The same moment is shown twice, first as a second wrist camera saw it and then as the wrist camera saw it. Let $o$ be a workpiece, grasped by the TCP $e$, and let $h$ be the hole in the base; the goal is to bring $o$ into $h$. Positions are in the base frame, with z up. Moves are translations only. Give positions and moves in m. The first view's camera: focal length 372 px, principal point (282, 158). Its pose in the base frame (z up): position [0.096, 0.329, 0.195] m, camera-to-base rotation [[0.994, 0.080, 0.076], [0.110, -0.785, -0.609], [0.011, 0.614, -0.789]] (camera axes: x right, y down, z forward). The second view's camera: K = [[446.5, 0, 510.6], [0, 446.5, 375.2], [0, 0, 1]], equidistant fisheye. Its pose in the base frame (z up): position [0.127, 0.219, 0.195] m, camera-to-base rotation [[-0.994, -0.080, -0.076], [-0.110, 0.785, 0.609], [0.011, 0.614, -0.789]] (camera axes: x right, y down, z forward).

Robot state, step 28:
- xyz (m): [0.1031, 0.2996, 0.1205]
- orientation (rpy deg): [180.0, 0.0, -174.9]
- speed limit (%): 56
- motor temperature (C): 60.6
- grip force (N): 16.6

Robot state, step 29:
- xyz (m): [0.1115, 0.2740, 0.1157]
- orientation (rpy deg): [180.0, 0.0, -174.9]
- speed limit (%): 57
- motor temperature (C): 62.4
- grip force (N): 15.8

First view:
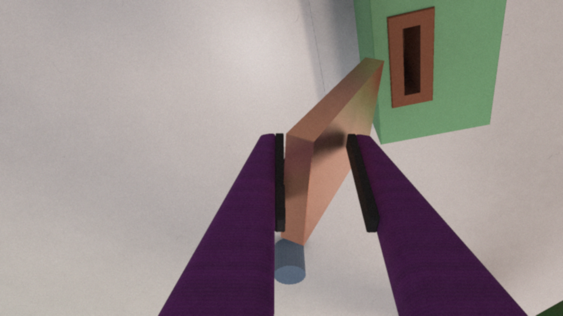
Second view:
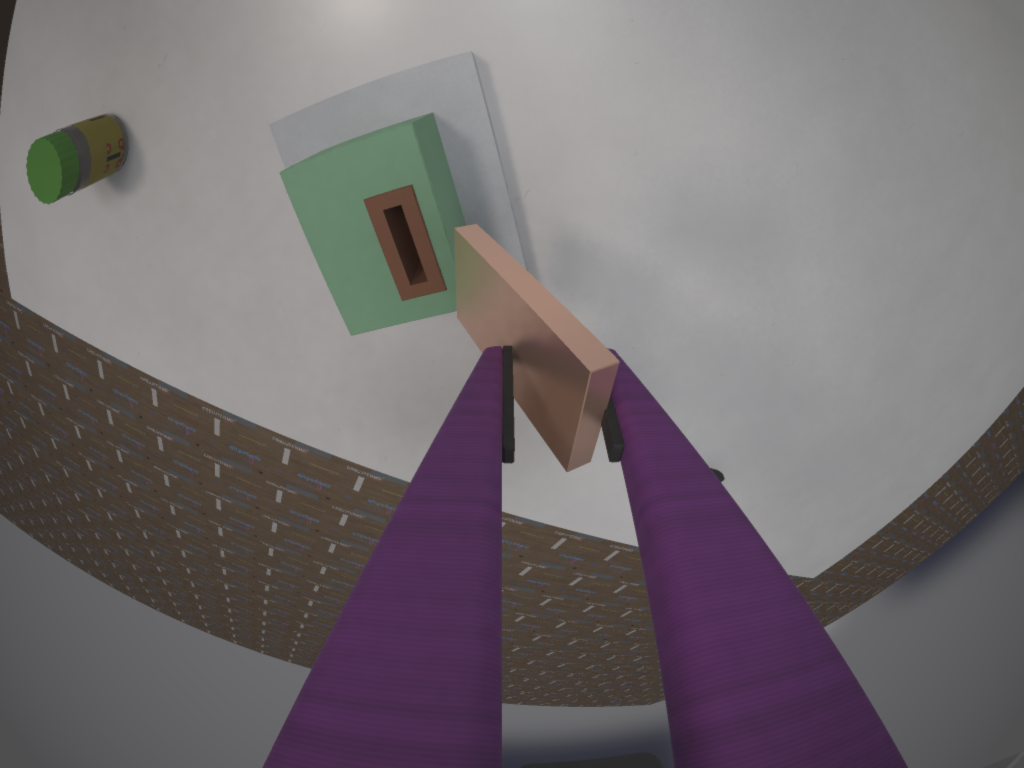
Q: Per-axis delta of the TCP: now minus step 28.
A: [0.0084, -0.0256, -0.0048]
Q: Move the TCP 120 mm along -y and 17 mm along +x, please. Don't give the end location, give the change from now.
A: [0.0170, -0.1200, 0.0000]
